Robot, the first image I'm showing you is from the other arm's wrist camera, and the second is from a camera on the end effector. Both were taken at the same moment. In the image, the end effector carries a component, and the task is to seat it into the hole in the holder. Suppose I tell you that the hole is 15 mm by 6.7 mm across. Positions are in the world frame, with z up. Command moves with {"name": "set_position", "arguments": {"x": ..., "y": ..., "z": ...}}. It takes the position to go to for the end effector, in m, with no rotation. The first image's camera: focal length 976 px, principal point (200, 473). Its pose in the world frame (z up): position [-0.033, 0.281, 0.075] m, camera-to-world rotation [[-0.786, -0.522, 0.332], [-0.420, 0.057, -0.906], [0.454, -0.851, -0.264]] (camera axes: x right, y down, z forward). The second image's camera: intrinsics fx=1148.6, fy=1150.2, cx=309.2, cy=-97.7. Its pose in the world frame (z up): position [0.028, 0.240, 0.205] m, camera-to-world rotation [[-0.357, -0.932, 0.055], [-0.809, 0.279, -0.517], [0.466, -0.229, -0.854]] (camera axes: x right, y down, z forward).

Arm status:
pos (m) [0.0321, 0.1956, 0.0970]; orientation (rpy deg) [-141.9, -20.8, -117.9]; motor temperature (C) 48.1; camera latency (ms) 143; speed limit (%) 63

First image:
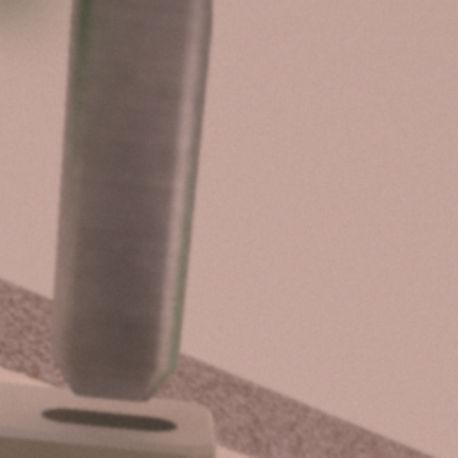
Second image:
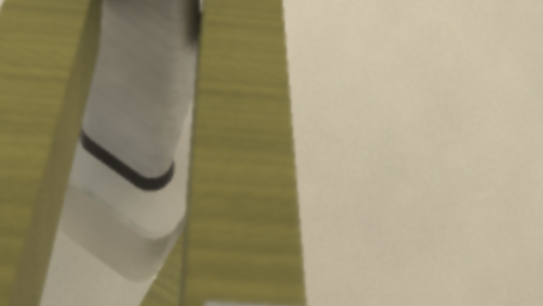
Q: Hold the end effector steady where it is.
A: {"name": "set_position", "arguments": {"x": 0.0321, "y": 0.1956, "z": 0.0970}}
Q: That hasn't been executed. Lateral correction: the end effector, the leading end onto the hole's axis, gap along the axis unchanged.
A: {"name": "set_position", "arguments": {"x": 0.0324, "y": 0.1952, "z": 0.0970}}
